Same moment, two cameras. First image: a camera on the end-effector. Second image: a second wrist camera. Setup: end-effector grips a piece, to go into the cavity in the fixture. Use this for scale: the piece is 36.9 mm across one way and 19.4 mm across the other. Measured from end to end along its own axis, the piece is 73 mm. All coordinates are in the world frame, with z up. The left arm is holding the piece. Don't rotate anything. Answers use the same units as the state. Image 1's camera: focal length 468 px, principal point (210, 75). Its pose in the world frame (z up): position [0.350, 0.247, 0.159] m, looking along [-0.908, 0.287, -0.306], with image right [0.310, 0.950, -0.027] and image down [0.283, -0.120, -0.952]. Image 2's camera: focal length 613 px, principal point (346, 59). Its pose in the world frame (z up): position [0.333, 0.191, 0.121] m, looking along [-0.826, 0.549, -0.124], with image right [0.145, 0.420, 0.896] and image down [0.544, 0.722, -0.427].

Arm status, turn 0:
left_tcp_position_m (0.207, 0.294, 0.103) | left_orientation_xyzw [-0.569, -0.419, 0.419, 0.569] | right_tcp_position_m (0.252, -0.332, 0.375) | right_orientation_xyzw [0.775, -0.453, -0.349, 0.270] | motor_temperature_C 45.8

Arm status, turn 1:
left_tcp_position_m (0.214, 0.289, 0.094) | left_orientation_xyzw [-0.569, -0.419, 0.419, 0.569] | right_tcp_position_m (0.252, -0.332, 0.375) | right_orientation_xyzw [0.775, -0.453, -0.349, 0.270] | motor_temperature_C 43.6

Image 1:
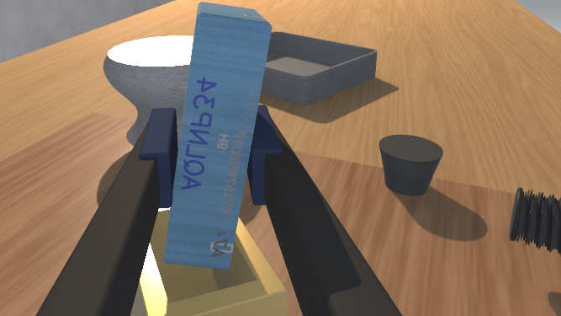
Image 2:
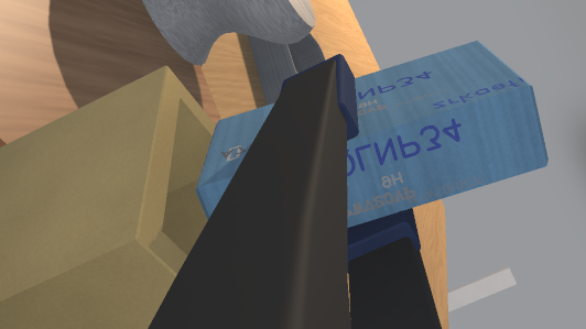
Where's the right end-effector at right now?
(0.252, -0.332, 0.375)
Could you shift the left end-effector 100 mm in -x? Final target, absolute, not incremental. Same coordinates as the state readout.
(0.114, 0.289, 0.094)
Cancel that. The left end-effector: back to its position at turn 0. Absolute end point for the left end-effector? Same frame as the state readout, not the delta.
(0.207, 0.294, 0.103)
